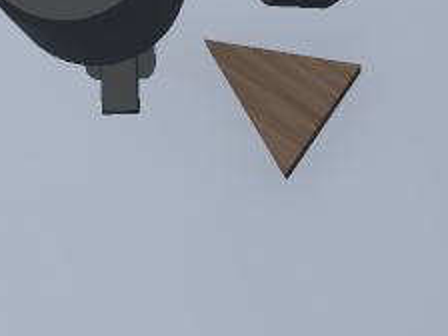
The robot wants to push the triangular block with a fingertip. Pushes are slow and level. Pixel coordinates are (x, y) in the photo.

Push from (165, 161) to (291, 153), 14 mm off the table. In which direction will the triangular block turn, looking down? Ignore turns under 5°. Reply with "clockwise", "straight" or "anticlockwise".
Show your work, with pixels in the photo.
In the photo, it goes mostly right.
The center of mass is at (283, 96).
The push's line passes below the center of mass.
Pushing right, below the center of mass, turns it counterclockwise.
Answer: anticlockwise
